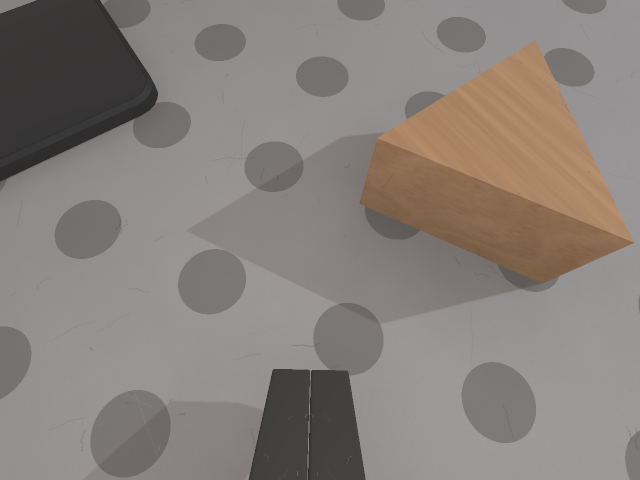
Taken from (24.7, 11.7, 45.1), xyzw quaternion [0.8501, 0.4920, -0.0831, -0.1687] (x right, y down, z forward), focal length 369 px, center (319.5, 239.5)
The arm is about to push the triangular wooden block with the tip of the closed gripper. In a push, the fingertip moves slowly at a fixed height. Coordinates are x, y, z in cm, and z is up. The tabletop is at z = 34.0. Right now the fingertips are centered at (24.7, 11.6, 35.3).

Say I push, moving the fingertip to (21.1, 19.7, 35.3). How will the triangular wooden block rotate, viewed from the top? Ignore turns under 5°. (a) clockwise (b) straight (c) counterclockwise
a
